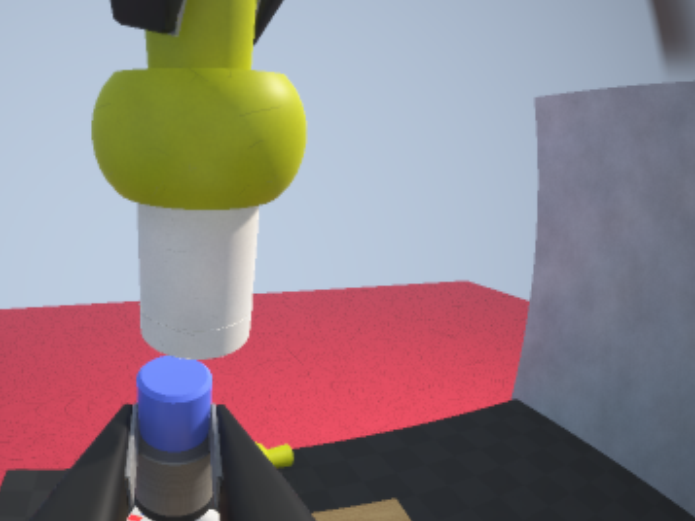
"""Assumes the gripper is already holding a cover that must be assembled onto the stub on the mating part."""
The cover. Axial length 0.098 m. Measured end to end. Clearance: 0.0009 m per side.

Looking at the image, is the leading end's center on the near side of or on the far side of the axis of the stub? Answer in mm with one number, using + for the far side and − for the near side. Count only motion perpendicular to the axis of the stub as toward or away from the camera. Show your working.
Leading end at (195, 328), stub at (174, 374)
Gap along the axis ≈ 19.2 mm
Pushed straight on, it lands at (193, 383)
Its miss has a component of 9.2 px to the near side
Scale that way ≈ 2.06 px/mm
Offset = 9.2 / 2.06 = 4.5 mm
Answer: -4.5
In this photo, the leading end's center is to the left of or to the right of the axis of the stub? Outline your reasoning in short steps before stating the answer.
Leading end at (195, 328), stub at (174, 374)
Gap along the axis ≈ 19.2 mm
Pushed straight on, it lands at (193, 383)
Its miss has a component of 19.0 px right
Scale that way ≈ 3.34 px/mm
Offset = 19.0 / 3.34 = 5.7 mm
Answer: Right
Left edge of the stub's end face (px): (141, 373)
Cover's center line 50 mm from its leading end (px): (199, 140)
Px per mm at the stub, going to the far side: 2.0
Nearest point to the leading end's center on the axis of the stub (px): (174, 320)
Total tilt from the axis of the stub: 0°
